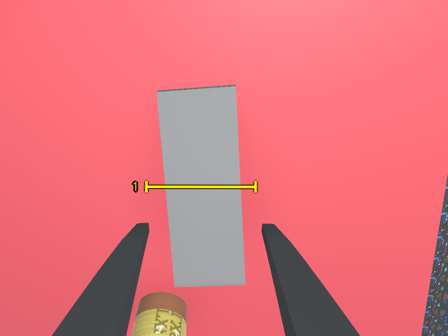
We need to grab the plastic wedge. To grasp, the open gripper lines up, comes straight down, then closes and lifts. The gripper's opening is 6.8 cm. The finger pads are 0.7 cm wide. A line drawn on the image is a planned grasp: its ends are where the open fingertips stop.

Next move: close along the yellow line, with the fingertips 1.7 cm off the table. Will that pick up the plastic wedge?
Yes
